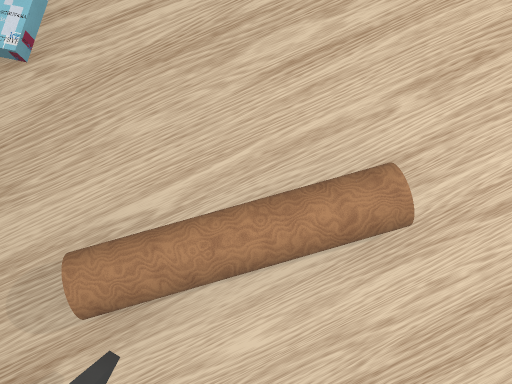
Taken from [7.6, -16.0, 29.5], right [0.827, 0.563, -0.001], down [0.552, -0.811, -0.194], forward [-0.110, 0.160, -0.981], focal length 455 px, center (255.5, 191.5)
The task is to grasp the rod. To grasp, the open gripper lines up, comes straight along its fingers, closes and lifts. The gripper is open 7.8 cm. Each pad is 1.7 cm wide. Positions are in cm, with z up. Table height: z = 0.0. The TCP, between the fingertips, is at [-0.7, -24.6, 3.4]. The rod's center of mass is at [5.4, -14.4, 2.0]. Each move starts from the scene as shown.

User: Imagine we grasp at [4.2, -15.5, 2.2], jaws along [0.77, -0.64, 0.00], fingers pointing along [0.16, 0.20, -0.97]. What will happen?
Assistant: It's held firmly, and lifts cleanly.

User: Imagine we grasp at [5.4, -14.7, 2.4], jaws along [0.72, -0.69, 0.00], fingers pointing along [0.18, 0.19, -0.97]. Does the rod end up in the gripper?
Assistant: Yes

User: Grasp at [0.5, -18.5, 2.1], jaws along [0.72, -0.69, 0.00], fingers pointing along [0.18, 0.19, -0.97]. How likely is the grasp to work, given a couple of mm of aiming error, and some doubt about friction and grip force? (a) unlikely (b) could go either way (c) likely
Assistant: c

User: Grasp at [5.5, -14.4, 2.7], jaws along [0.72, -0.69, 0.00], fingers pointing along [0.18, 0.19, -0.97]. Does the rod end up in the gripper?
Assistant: Yes

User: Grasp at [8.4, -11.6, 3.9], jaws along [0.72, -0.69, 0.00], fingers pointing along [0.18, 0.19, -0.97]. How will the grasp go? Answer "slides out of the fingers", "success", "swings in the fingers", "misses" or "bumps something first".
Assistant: slides out of the fingers

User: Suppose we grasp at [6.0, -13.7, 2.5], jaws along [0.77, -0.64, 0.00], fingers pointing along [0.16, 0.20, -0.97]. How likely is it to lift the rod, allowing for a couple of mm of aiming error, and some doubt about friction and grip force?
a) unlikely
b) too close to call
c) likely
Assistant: c

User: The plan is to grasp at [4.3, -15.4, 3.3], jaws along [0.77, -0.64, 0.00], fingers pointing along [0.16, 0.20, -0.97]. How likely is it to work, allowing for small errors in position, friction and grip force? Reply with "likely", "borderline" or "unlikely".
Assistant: borderline

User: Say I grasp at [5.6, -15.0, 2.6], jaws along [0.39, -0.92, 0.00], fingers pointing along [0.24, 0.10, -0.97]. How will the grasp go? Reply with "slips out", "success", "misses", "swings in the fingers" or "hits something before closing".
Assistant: slips out

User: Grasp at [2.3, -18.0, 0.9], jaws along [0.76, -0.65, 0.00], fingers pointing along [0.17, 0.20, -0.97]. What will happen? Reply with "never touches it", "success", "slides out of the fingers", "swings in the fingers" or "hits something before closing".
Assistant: success
